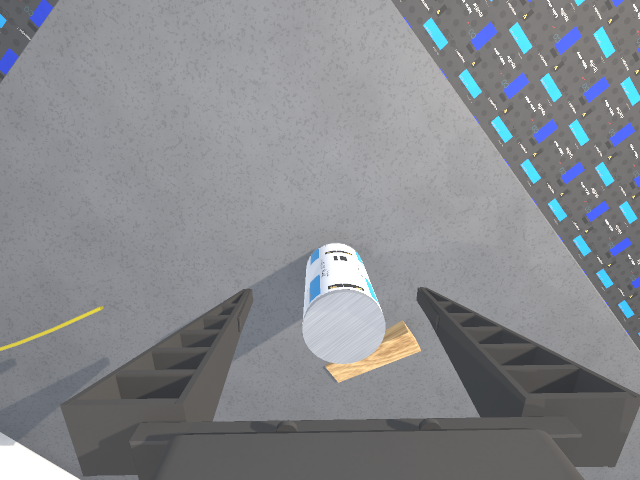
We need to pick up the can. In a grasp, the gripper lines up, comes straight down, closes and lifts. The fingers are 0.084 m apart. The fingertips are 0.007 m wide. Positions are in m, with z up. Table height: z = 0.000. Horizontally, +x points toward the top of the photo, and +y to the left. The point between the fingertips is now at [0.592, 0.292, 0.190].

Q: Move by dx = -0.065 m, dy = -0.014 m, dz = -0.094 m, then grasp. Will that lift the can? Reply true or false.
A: true

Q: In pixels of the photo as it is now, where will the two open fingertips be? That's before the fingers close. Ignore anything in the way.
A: [295, 310] and [391, 309]

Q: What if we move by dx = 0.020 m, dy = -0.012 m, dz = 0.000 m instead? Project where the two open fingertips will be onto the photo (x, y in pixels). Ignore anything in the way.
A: [274, 259] and [444, 257]

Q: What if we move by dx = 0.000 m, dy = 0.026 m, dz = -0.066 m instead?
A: [234, 251] and [352, 250]

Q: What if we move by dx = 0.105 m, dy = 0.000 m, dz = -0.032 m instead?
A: [250, 77] and [417, 77]

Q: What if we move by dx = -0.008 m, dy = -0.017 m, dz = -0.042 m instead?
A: [291, 275] and [420, 274]

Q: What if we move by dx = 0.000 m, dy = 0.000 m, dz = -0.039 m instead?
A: [264, 265] and [397, 264]

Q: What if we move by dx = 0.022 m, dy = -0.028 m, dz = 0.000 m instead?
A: [306, 254] and [477, 253]

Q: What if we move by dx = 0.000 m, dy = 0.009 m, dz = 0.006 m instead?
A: [232, 301] and [402, 299]

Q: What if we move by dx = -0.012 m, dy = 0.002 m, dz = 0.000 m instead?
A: [251, 316] and [411, 315]
